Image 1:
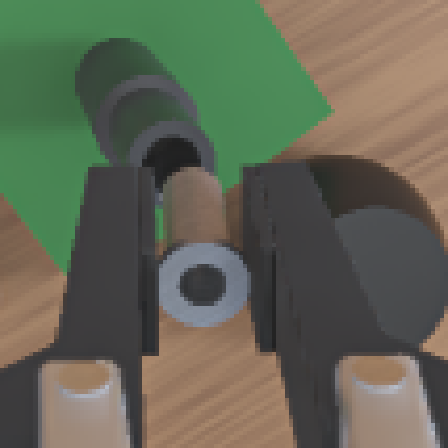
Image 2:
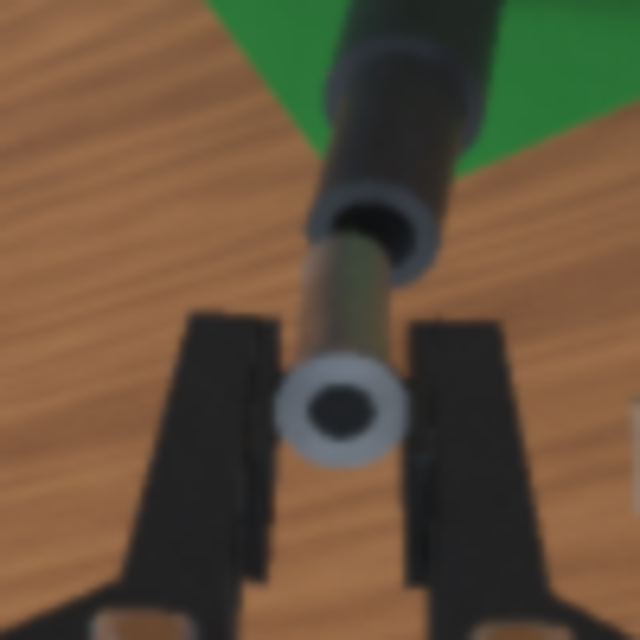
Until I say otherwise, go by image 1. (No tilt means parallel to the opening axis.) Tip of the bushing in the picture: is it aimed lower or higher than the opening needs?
higher
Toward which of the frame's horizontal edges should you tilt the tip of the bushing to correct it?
Toward the bottom edge
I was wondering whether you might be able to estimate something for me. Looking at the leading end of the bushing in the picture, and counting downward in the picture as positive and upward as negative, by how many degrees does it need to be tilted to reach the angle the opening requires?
+9°
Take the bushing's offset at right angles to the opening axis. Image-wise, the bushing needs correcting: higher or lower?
Higher
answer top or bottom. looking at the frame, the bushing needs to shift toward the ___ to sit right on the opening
top
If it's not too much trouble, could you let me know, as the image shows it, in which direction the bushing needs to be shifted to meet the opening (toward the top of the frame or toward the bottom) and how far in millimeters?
Toward the top of the frame, 2 mm
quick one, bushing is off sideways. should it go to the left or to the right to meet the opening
to the left
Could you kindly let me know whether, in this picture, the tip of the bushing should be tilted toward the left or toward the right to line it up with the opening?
The tip should be tilted toward the left.
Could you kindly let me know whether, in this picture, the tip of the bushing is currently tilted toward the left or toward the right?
The tip is tilted toward the right.
